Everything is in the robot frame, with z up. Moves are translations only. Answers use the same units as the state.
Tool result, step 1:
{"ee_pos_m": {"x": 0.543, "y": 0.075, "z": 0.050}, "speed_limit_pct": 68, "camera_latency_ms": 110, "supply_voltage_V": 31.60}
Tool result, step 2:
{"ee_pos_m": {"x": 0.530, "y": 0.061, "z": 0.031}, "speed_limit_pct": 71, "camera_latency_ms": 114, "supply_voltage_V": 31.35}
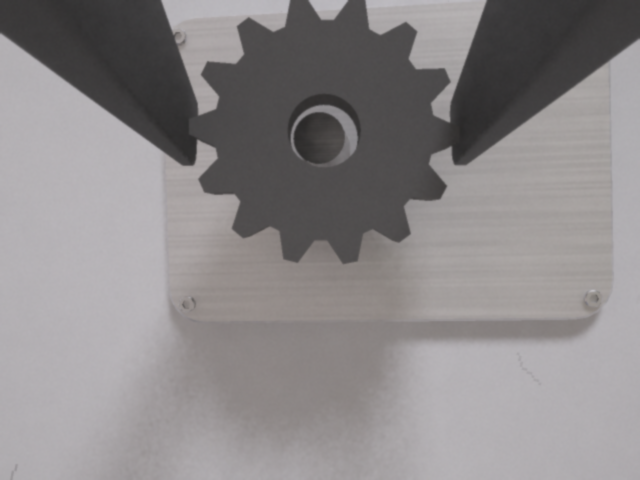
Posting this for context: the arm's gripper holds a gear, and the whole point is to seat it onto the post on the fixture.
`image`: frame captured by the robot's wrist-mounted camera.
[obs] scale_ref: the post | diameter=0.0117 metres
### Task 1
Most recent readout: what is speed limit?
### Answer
71%
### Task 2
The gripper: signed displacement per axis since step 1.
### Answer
{"x": -0.013, "y": -0.014, "z": -0.019}
